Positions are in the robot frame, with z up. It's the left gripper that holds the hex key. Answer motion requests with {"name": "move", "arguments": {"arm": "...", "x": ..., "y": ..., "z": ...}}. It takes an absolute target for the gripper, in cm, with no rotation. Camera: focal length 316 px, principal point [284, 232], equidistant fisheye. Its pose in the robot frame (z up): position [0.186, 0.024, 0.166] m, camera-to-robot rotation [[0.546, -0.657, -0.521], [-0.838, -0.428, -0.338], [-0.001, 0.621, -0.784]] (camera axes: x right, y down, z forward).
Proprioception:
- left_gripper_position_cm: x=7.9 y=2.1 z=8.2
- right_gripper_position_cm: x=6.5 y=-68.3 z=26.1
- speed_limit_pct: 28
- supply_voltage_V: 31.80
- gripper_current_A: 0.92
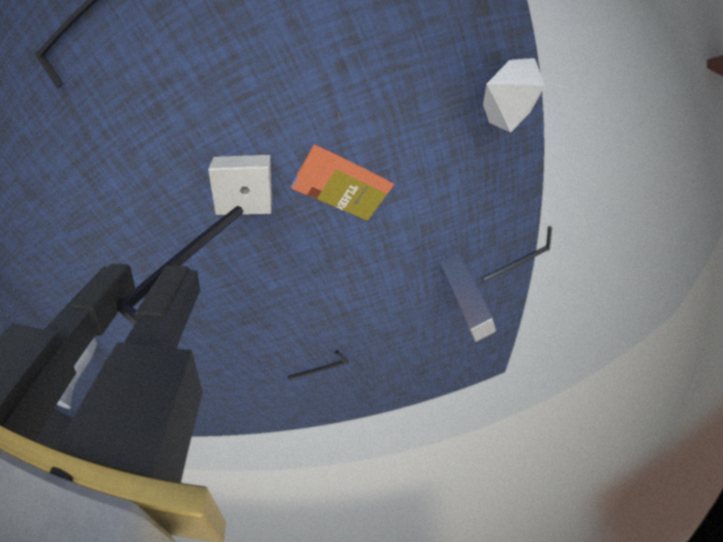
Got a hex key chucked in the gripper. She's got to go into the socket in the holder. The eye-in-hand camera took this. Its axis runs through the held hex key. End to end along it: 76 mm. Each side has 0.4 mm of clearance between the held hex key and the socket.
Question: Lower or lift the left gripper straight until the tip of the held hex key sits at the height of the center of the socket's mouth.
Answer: {"name": "move", "arguments": {"arm": "left", "x": 7.9, "y": 2.1, "z": 6.1}}
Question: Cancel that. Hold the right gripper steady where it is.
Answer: {"name": "move", "arguments": {"arm": "right", "x": 6.5, "y": -68.3, "z": 26.1}}
